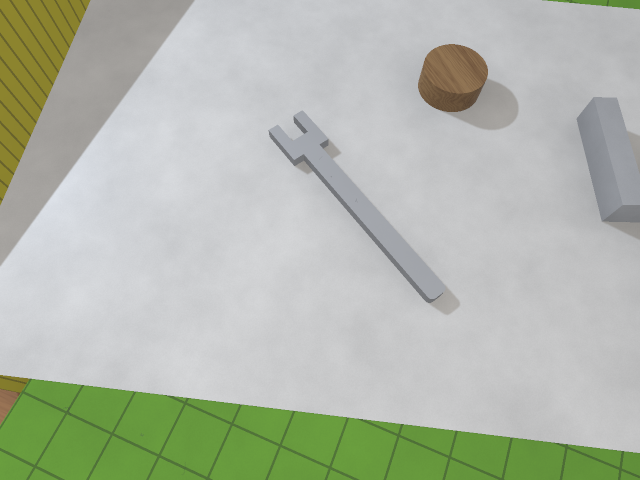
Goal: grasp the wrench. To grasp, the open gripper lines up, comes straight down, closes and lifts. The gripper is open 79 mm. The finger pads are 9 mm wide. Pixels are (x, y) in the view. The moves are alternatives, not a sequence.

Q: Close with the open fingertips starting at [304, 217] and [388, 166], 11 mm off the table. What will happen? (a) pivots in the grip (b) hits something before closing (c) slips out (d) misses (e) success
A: d

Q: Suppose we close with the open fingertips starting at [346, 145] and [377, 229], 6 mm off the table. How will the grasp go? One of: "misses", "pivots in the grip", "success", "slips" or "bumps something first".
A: bumps something first

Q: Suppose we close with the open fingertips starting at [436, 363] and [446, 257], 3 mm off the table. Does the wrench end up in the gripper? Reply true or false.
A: false

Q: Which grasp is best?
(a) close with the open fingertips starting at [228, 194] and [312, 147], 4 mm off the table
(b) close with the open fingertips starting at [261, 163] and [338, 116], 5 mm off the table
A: (b)

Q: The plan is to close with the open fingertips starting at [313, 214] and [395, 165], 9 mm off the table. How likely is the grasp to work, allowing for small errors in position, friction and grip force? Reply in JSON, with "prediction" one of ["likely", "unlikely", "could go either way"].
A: {"prediction": "could go either way"}
